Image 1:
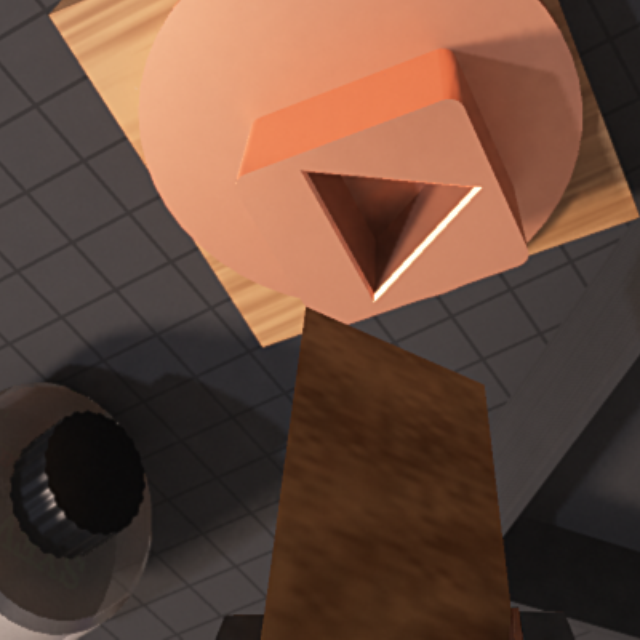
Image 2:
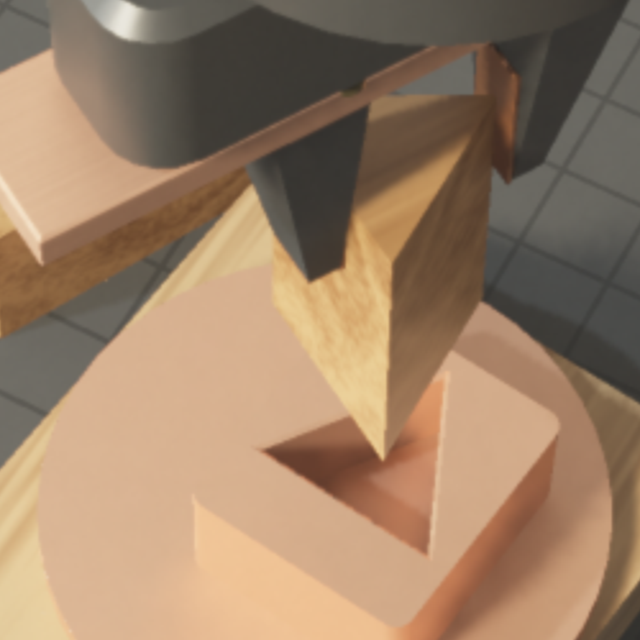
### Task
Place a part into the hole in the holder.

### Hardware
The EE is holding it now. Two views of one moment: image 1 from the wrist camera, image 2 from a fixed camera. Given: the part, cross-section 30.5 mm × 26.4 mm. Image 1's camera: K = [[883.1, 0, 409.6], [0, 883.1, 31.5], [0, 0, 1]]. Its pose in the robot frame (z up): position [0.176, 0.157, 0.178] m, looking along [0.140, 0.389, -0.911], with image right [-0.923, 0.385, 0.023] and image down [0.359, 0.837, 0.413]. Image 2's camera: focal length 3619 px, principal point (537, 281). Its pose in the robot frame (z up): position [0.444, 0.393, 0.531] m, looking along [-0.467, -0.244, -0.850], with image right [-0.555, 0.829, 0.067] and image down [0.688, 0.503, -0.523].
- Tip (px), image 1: (368, 385)
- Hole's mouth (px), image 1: (385, 221)
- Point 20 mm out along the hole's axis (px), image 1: (385, 294)
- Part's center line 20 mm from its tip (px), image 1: (363, 503)
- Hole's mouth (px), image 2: (378, 458)
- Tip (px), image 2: (379, 353)
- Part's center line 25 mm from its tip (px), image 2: (383, 262)
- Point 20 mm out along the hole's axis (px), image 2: (382, 394)
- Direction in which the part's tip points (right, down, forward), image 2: [-0.06, 0.52, 0.85]
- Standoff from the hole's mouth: 38 mm
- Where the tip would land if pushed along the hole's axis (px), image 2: (372, 477)
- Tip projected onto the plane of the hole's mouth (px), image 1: (372, 231)
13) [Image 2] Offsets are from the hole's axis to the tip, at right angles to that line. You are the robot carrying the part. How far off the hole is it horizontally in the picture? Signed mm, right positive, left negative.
-1 mm
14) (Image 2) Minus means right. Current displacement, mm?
1 mm
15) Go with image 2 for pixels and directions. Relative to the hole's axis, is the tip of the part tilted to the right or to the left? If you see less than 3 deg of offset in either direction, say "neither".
neither
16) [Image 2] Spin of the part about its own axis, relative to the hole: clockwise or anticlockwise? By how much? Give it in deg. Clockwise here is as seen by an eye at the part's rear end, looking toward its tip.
23 deg clockwise
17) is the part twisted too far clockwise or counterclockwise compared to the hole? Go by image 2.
clockwise
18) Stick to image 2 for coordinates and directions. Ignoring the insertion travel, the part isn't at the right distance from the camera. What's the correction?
Move it farther from the camera.
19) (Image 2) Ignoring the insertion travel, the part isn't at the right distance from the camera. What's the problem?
It's too close to the camera.
